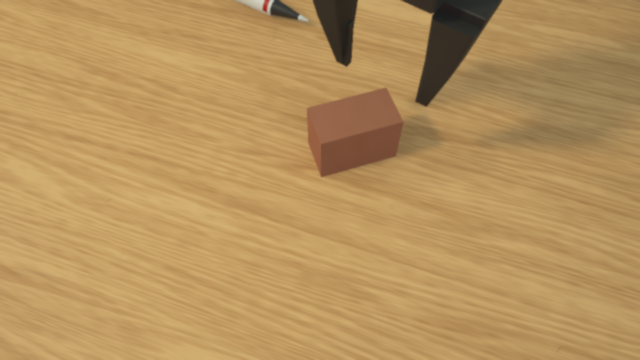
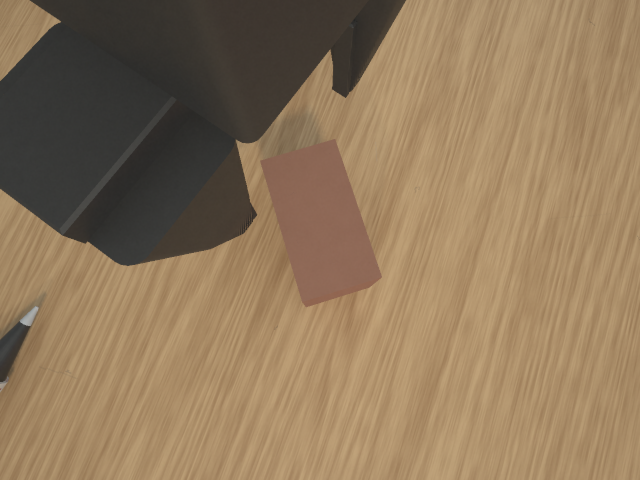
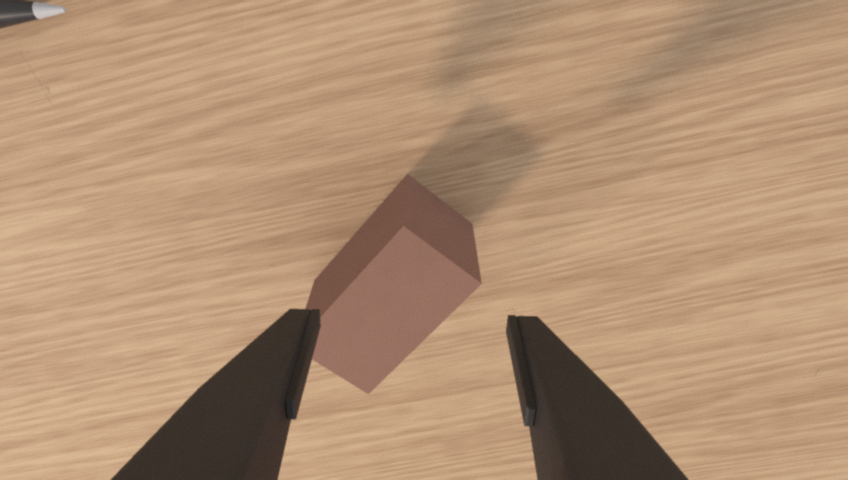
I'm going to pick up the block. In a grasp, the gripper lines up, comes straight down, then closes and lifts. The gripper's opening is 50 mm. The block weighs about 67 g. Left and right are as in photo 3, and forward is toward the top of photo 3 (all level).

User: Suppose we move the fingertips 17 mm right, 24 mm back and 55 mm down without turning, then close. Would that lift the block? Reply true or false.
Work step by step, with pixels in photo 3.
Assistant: Open fingertips: (396, 284) and (532, 288)
Their height above the table: 11 mm
Way in: a finger hits the block at (391, 339).
Answer: false

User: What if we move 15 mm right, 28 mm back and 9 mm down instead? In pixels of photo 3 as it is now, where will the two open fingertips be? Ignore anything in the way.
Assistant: (381, 377) and (545, 382)

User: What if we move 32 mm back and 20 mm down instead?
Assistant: (339, 365) and (494, 369)

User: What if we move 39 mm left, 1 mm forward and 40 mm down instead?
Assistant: (220, 245) and (373, 250)
